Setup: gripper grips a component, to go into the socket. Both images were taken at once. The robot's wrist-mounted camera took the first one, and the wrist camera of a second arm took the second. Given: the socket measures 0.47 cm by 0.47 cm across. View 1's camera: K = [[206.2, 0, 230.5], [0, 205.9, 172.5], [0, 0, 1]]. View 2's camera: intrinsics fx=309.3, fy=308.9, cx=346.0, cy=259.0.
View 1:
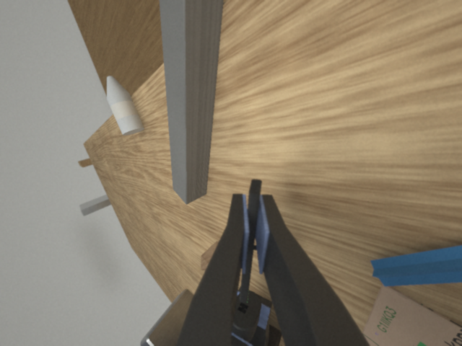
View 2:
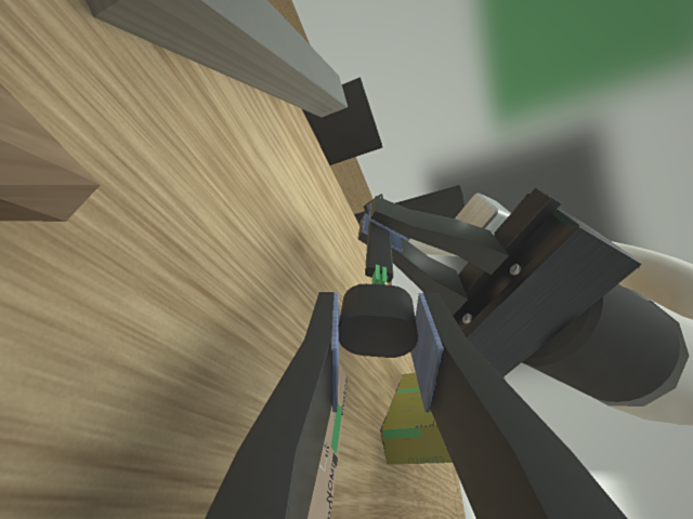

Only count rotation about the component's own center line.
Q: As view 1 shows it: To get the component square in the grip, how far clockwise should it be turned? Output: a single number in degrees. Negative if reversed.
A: -11
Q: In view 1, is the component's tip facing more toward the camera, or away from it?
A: Away
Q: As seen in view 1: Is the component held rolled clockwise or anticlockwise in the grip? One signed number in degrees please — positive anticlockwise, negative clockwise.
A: -11
